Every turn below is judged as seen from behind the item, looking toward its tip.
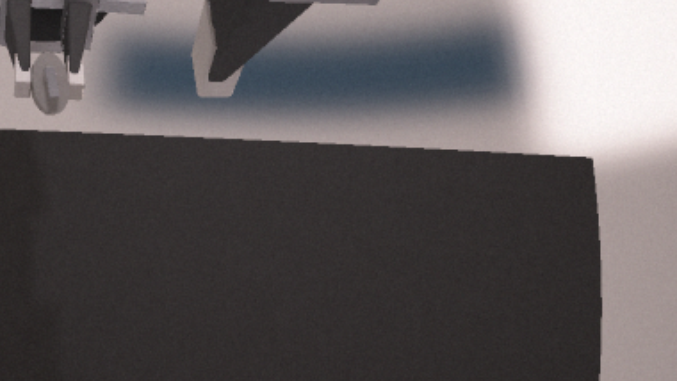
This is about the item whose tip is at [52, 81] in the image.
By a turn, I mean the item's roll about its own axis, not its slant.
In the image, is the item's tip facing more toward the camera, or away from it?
toward

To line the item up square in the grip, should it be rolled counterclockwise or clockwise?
counterclockwise

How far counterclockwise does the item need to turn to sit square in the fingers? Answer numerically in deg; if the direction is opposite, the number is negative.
+12
